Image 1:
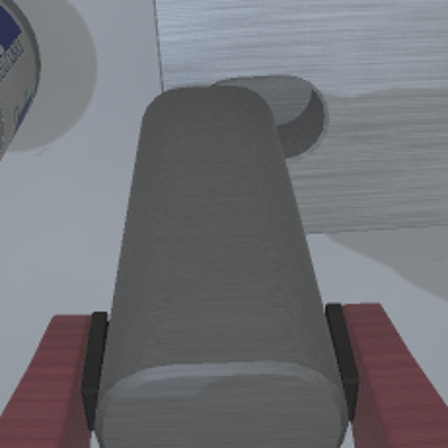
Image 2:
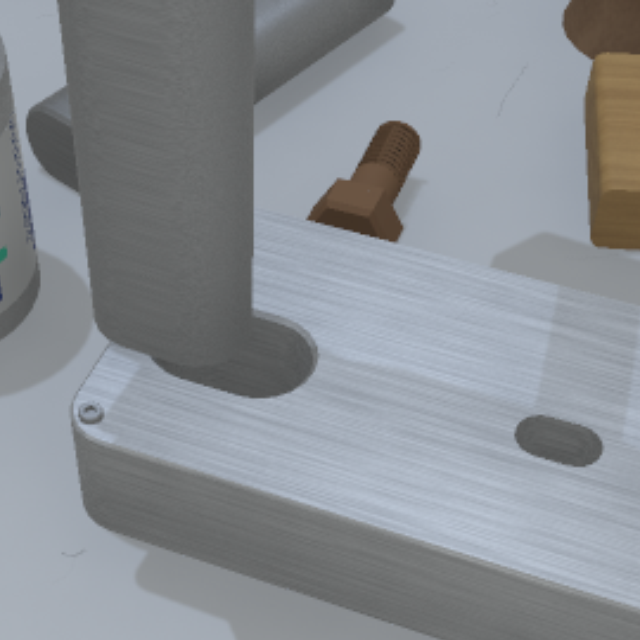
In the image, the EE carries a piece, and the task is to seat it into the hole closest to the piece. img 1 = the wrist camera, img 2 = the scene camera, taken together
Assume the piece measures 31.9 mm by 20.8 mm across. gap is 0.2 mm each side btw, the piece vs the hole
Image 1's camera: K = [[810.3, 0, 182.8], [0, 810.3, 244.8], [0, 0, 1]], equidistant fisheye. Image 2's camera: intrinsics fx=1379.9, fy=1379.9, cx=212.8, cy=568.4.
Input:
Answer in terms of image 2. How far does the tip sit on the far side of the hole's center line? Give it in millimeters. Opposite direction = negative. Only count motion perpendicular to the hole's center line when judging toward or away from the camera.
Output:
5.4
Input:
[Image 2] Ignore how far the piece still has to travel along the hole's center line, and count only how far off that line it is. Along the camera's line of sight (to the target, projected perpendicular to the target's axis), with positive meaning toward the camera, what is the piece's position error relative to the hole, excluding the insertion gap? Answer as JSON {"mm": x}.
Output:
{"mm": -5.4}
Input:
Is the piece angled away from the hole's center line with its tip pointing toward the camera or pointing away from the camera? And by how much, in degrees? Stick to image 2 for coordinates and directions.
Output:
0.0 degrees
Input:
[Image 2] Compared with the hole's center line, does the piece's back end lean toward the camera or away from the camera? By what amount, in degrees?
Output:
0.0 degrees
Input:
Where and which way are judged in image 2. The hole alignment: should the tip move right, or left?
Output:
right
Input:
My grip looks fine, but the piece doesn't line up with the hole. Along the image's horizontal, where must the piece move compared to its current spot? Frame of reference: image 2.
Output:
To the right of it.
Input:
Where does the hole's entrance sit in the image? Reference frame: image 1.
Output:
(259, 121)
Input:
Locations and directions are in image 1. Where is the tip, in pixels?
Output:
(207, 126)
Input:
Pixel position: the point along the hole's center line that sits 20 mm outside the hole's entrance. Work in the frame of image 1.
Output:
(266, 153)
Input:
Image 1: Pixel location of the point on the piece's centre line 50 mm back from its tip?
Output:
(212, 220)
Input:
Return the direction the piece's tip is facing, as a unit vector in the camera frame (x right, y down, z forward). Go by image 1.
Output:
[0.01, -0.48, 0.88]
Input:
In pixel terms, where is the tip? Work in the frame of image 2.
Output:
(173, 324)
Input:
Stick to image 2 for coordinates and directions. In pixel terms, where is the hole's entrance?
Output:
(231, 347)
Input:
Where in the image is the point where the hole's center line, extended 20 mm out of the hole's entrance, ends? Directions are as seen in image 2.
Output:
(231, 267)
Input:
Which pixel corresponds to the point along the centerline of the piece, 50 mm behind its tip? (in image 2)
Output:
(160, 102)
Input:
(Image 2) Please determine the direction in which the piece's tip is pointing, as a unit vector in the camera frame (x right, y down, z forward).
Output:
[0.02, 0.60, 0.80]
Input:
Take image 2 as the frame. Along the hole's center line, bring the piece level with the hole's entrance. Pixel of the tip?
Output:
(173, 329)
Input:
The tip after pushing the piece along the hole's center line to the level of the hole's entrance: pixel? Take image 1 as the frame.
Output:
(207, 124)
